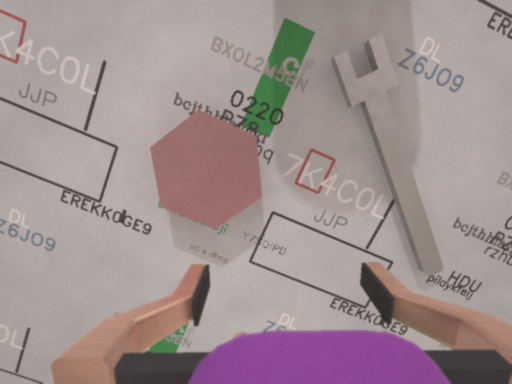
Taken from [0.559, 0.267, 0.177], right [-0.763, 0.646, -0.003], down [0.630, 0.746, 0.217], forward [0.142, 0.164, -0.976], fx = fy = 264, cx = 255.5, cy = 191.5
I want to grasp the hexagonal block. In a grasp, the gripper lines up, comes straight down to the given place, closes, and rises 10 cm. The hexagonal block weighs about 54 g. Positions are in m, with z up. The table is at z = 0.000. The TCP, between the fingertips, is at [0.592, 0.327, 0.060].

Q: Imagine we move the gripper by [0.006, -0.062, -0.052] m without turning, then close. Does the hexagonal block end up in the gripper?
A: Yes
